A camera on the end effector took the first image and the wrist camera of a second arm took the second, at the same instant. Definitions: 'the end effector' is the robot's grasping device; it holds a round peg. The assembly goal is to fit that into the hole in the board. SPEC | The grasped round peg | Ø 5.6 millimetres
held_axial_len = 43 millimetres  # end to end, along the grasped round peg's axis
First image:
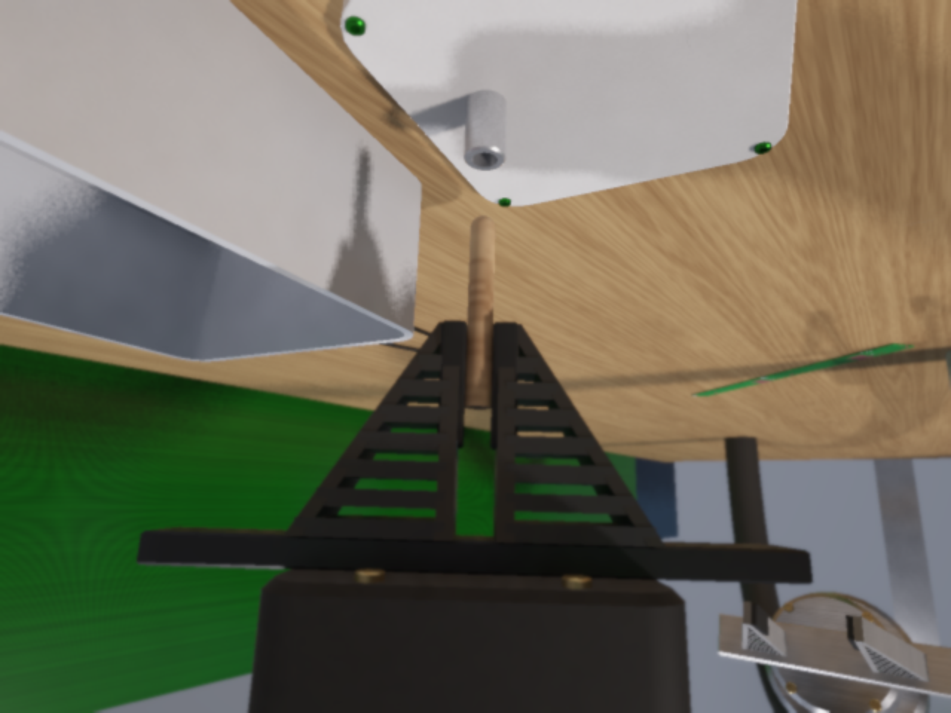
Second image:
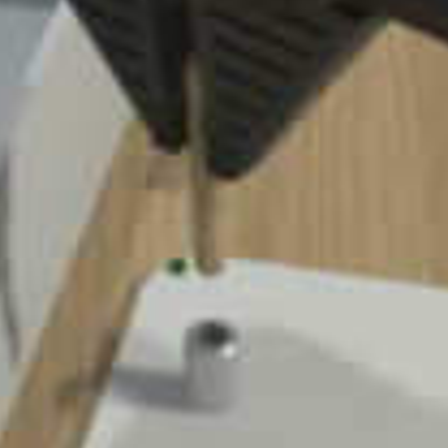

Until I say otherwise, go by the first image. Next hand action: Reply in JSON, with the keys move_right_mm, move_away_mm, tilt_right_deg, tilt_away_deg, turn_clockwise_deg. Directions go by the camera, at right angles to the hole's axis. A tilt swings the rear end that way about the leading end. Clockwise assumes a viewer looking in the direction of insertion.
{"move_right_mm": 0.0, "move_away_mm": -0.1, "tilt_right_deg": 0, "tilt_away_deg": 0, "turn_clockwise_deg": 0}
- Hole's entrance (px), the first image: x=484, y=160
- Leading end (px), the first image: x=483, y=217
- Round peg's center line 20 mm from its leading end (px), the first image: x=480, y=302
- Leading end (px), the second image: x=209, y=273
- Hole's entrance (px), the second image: x=211, y=335
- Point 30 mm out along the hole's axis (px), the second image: x=208, y=199
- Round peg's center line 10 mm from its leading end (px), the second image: x=209, y=227
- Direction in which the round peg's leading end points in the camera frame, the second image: [-0.02, 0.66, 0.75]
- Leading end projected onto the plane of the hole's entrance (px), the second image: x=211, y=335
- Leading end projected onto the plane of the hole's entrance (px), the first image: x=484, y=160
